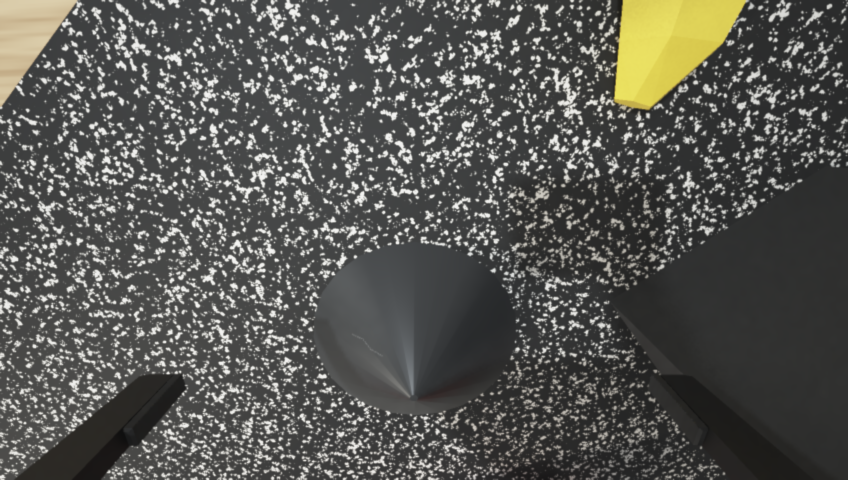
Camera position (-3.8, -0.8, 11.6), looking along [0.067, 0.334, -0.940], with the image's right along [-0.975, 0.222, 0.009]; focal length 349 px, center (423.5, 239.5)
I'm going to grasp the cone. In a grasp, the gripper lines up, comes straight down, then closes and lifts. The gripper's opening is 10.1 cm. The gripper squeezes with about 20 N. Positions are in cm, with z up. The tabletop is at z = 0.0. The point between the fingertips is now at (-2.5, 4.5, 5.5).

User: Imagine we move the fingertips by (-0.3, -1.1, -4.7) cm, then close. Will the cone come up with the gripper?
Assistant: No

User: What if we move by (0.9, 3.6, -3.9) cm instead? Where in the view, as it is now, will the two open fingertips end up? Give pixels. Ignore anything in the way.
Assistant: (276, 385) and (557, 385)

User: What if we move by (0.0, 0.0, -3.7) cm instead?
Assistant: (259, 296) and (578, 298)

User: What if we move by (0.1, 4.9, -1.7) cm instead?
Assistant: (289, 465) and (614, 464)

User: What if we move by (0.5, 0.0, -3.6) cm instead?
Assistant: (242, 301) and (561, 302)
